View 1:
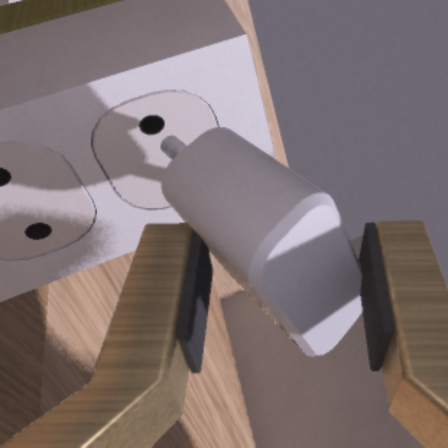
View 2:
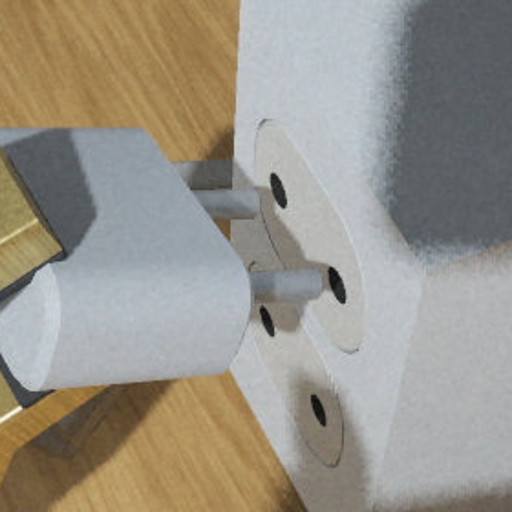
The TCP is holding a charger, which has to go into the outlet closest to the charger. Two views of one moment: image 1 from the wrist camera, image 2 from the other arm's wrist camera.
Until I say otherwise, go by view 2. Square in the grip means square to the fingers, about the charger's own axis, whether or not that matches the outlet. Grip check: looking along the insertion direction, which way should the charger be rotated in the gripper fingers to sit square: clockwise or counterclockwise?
Clockwise
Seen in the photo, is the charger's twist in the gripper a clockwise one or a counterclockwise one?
It's a counterclockwise twist.
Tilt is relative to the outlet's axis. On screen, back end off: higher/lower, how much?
Higher, 14°
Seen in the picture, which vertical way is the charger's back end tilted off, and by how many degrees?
Up, 14°
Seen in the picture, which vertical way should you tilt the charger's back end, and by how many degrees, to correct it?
Down, 14°
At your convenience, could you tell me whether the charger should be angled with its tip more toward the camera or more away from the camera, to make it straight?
Toward
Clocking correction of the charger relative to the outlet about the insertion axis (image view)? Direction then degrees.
CW 10 deg
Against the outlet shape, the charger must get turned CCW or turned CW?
CW
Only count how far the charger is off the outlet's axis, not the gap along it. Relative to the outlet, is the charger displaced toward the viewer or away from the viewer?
Toward the viewer
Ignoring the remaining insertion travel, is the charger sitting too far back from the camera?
No.
